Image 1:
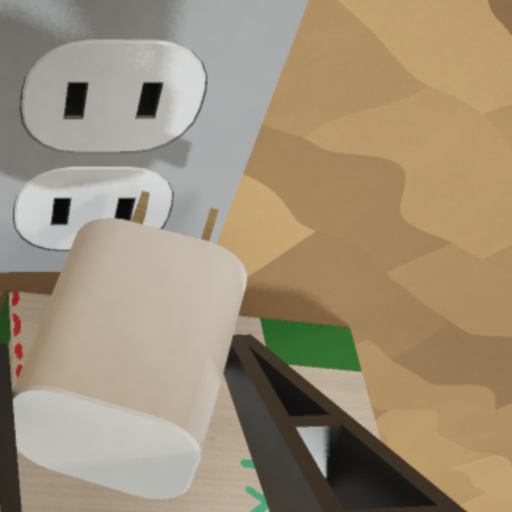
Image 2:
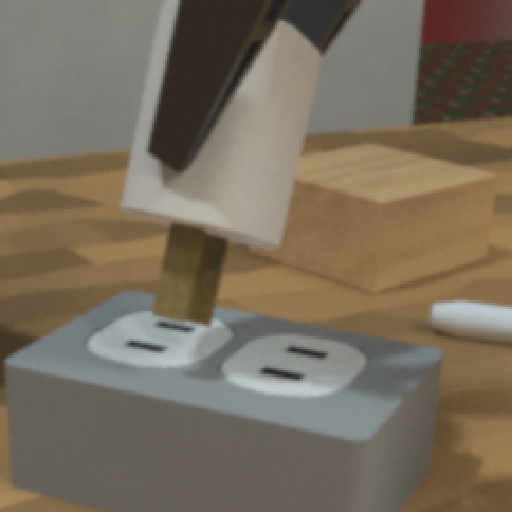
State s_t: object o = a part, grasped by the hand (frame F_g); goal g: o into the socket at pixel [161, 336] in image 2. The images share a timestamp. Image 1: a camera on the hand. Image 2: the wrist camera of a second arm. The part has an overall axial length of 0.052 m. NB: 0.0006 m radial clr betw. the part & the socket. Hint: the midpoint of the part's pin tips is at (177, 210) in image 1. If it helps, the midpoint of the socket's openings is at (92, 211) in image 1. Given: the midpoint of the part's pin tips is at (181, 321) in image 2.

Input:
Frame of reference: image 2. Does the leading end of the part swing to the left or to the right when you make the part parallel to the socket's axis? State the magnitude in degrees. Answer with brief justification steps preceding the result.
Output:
Leading end at (181, 321)
30 mm back along its center line: (217, 157)
If it were straight, that would be at (184, 156)
The difference has a component of 33.9 px to the right
At about 5.66 px/mm, that's 33.9 / 5.66 = 6.0 mm
Its rear end leans asin(6.0 / 30) = 12° that way, so its leading end points to the left
Final answer: 12 degrees right
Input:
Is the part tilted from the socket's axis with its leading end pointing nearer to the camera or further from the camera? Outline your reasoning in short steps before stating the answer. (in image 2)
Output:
If it were straight, the part would be seen about 70° from end-on
It's seen about 89° from end-on
Its rear end leans 89 - 70 = 19° further from the camera, so its leading end points nearer to the camera
Final answer: Nearer
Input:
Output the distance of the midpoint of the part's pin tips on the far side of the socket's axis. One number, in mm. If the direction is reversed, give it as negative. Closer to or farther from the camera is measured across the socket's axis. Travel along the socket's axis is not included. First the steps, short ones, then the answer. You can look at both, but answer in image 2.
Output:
Image 2: leading end at (181, 321), socket at (161, 336)
Image 1: leading end at (177, 210), socket at (92, 211)
Let g be the gap along the axis, d the offset away from image 2's camera, and s the offset to the right in image 2
s ≈ 3.9 mm
In image 2 it looks 2.8 mm out along the axis: 0.94 g + 0.35 d = 2.8
In image 1 it looks 15.5 mm across the axis (right is positive): -0.96 d - 0.27 s = 15.5
Solving: g = 9.4 mm, d = -17.2 mm
Final answer: -17.2
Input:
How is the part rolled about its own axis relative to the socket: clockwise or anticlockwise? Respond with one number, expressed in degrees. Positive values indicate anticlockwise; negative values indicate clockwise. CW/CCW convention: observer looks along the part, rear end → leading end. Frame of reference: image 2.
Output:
2
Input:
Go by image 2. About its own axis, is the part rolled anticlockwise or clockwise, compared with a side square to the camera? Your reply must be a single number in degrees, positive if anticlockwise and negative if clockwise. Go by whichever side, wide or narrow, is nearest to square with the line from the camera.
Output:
-22
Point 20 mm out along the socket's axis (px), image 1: (101, 294)
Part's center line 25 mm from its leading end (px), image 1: (143, 313)
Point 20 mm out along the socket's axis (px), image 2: (161, 237)
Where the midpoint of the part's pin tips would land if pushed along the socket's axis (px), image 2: (181, 369)
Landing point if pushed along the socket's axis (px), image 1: (171, 171)
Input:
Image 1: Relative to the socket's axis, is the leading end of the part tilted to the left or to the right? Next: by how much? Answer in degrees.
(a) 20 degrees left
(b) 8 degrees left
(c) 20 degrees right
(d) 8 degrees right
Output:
c
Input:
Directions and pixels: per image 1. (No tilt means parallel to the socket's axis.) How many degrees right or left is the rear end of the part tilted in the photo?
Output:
20° left.
